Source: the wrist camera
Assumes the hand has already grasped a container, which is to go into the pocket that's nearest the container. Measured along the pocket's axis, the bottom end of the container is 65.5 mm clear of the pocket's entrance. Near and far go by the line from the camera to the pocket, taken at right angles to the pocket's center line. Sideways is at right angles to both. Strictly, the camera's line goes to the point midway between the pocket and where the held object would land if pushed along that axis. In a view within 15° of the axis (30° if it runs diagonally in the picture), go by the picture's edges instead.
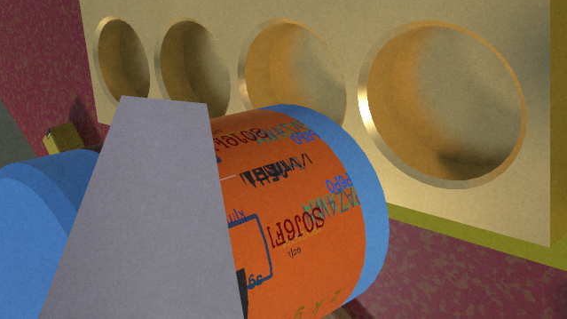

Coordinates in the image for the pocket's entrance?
[432, 105]

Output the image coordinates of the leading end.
[300, 201]

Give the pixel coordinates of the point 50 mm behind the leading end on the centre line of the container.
[122, 270]

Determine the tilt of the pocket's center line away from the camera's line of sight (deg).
34°

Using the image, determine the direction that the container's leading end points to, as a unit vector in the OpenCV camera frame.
[0.78, -0.12, 0.61]

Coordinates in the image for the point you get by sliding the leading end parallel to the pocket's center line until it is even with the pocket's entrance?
[454, 123]

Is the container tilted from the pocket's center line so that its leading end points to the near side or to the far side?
Far side

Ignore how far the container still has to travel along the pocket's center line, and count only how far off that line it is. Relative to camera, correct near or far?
Far

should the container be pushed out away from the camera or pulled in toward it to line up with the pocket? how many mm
pushed out away from the camera, 3 mm

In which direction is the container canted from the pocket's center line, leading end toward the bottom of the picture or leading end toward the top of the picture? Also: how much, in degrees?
Down, 4°

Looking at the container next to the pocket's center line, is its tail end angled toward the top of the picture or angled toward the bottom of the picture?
Up
